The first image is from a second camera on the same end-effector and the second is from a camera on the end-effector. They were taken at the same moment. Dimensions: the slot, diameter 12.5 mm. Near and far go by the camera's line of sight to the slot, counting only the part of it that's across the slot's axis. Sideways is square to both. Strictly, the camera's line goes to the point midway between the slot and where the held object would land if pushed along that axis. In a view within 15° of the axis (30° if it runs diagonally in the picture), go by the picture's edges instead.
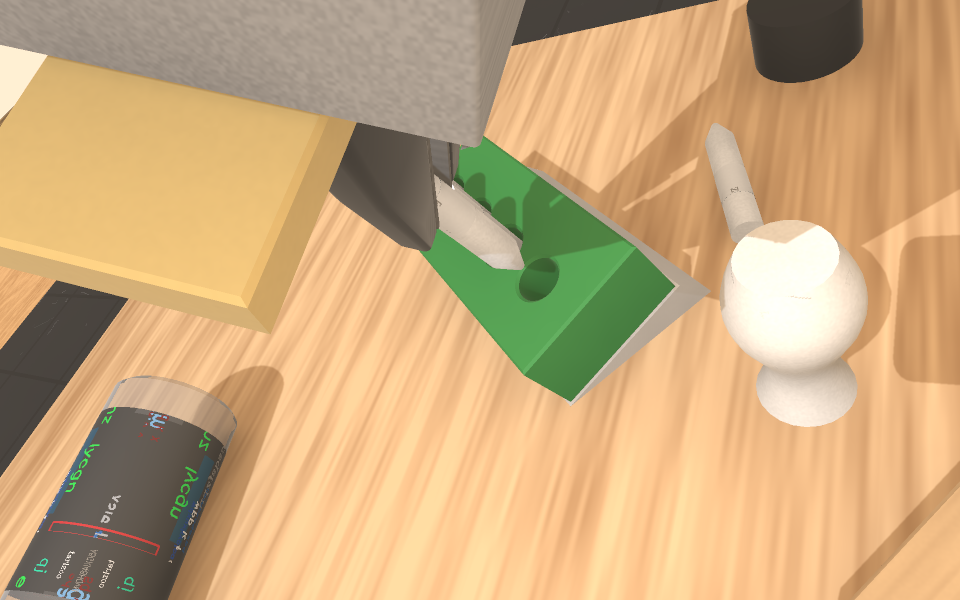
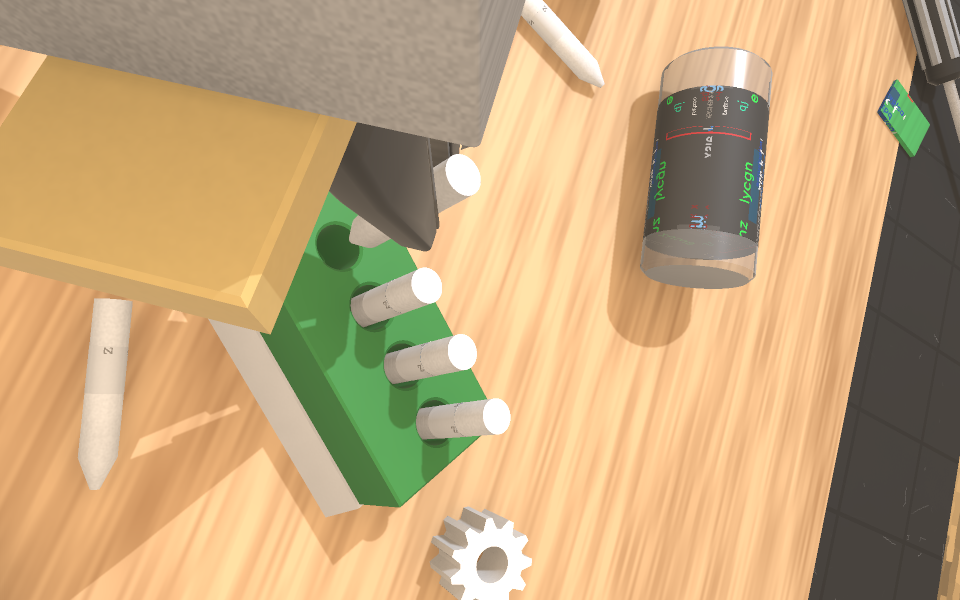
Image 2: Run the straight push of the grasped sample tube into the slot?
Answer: Yes. It's lined up and straight, so guide it straight in.

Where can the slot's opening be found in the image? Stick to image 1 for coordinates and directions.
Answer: (536, 277)

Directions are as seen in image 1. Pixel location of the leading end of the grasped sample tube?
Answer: (520, 266)

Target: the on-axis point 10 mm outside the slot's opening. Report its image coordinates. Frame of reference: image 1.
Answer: (514, 261)

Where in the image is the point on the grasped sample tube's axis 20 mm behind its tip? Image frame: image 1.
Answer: (471, 228)

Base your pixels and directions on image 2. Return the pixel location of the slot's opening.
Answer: (339, 246)

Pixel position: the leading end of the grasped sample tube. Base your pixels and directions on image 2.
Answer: (352, 239)

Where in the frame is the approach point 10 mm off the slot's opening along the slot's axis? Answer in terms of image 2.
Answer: (357, 236)

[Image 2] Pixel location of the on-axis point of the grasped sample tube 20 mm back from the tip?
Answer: (392, 216)

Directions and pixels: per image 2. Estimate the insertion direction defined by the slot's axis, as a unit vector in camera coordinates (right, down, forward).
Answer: [-0.61, 0.20, 0.76]

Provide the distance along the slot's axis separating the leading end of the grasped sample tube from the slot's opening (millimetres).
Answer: 7

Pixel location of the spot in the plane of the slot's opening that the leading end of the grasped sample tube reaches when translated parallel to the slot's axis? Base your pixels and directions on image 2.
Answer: (340, 246)

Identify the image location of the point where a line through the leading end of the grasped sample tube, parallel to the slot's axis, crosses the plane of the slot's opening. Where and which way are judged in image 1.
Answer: (536, 278)
